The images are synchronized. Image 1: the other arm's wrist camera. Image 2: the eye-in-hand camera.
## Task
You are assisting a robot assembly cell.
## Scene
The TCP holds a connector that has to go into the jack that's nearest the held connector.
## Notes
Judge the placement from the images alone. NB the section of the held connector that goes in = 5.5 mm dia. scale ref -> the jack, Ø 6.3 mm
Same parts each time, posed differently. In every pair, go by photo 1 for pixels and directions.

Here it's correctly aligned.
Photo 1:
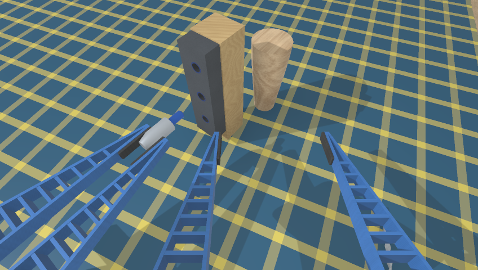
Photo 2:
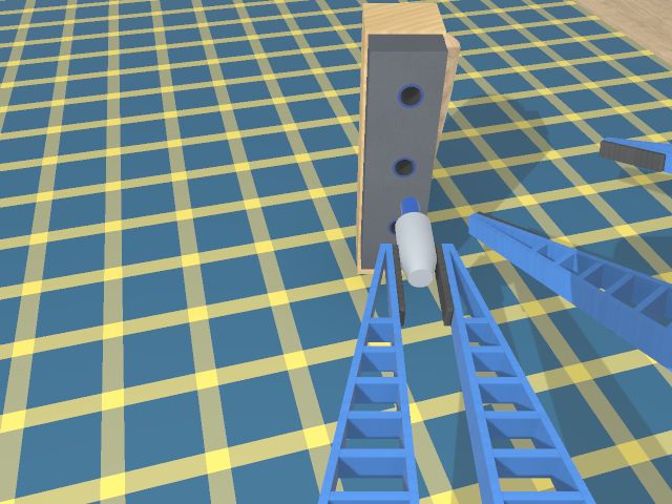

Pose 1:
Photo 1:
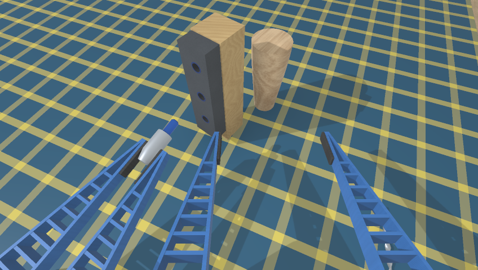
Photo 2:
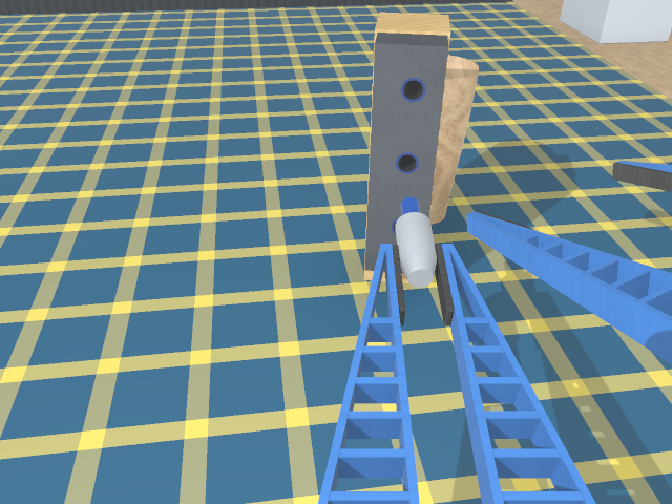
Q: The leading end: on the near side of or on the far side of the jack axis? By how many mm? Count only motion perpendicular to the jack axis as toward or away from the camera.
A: near side, 0.5 mm
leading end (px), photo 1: (175, 121)
